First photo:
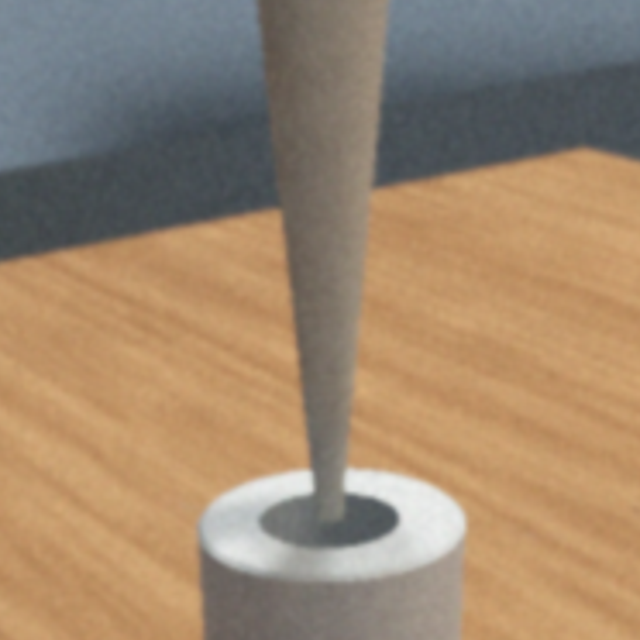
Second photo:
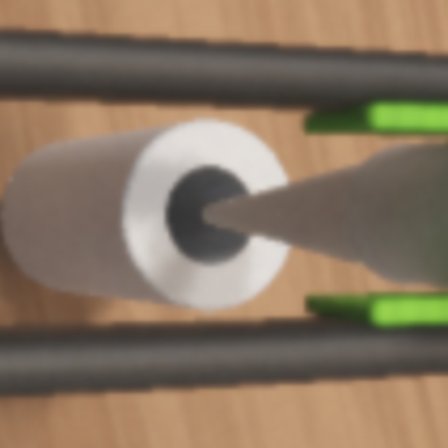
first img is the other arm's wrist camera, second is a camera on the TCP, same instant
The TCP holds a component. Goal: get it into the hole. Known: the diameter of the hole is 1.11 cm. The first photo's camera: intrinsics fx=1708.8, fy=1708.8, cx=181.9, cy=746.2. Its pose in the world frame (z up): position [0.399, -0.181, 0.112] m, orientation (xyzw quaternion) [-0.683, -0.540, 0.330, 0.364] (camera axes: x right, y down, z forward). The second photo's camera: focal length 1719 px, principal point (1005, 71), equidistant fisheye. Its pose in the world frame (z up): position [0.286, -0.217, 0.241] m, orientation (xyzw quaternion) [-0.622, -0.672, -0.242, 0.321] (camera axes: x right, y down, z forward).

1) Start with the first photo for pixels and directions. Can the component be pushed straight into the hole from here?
Yes. It's lined up and straight, so slide it straight in.

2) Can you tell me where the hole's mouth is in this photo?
(329, 519)

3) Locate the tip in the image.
(329, 516)

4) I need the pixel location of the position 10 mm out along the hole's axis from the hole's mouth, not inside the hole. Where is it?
(327, 396)

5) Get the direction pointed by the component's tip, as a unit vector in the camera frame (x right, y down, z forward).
[0.06, 0.85, 0.52]

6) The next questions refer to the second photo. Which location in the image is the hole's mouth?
(210, 215)

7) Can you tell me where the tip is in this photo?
(211, 214)

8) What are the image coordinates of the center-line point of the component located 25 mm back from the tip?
(299, 214)

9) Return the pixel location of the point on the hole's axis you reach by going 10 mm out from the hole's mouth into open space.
(243, 214)

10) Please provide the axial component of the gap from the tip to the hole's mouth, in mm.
0.2 mm

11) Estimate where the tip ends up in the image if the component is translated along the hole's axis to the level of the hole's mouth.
(211, 214)

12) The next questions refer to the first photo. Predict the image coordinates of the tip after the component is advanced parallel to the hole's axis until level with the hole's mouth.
(329, 518)
